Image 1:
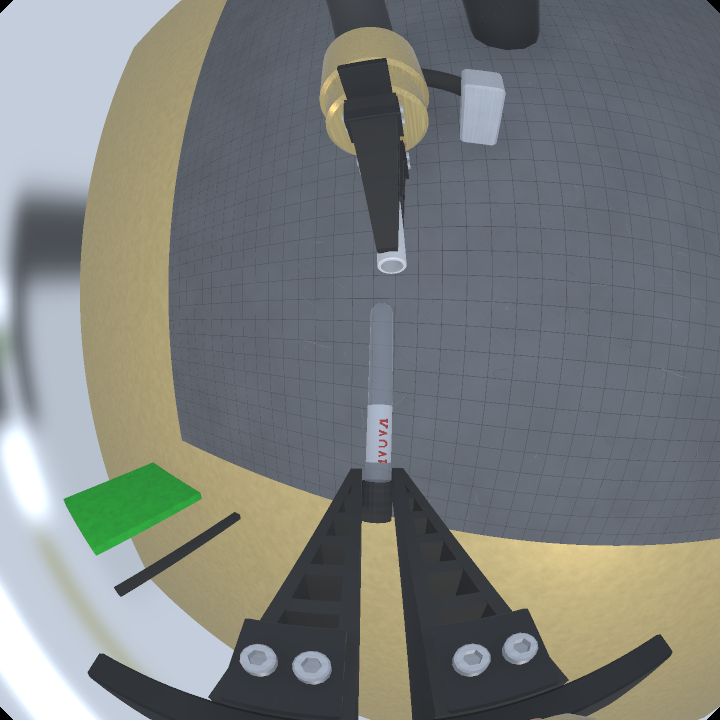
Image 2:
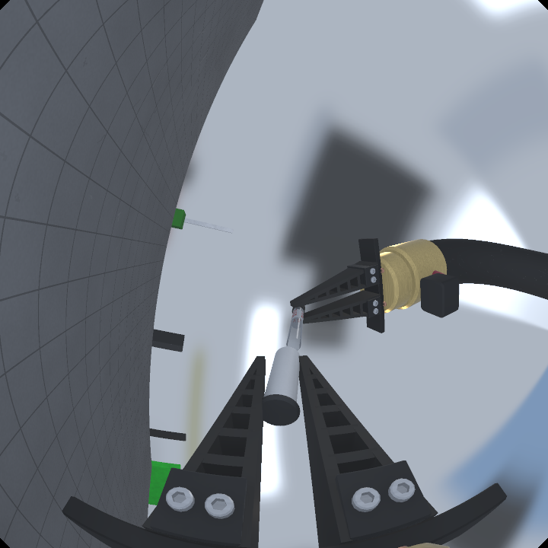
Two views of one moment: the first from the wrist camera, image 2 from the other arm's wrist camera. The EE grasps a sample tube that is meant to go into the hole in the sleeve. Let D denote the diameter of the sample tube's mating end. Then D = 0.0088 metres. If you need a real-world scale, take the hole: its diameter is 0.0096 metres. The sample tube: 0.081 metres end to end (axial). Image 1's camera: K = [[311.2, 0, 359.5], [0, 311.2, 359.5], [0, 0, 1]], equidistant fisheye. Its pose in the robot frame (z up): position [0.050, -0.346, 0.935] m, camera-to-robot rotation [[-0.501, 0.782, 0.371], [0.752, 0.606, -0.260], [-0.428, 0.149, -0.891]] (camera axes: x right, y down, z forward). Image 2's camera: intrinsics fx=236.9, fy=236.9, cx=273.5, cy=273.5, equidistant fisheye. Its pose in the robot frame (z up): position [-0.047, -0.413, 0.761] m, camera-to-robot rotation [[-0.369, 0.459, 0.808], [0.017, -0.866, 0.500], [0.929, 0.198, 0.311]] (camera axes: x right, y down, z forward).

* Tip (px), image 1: [381, 304]
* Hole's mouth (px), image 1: [392, 266]
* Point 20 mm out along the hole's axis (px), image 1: [394, 308]
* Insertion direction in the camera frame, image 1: [0.00, -0.96, 0.28]
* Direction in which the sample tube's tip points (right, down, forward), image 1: [0.04, -0.96, 0.28]
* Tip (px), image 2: [293, 347]
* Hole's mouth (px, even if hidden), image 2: [287, 357]
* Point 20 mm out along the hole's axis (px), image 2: [290, 339]
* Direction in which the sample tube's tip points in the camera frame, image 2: [-0.14, 0.15, -0.98]
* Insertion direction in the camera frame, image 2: [-0.14, 0.20, -0.97]
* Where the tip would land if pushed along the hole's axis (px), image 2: [290, 365]
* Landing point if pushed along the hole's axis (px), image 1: [380, 265]
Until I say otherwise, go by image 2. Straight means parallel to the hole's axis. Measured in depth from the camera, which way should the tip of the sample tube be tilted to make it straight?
Away from the camera
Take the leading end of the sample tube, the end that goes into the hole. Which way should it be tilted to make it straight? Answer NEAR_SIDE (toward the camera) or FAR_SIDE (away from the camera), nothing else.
FAR_SIDE
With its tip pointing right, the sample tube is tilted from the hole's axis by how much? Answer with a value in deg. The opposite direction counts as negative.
-1
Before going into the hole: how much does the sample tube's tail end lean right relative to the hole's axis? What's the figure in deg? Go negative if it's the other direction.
1
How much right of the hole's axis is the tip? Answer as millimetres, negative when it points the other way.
2.2
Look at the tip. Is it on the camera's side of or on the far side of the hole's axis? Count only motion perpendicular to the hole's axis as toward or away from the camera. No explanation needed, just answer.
Far side
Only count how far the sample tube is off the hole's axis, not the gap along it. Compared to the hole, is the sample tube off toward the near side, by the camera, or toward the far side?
Toward the far side, 4.6 mm.
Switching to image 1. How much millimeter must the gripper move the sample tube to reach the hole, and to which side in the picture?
4.9 mm to the right
